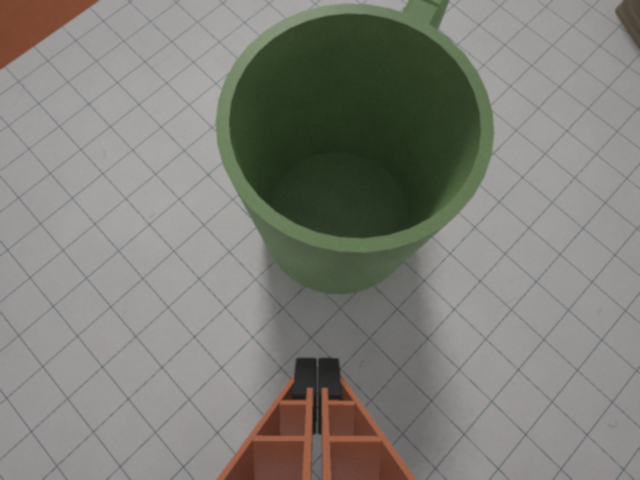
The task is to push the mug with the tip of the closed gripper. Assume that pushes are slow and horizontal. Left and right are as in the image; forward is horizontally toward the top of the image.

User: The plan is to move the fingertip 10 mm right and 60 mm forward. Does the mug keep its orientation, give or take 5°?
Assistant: Yes

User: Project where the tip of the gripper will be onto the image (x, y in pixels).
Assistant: [345, 206]

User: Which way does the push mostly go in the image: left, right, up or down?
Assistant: up

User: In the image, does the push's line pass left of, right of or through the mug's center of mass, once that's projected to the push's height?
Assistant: Through it
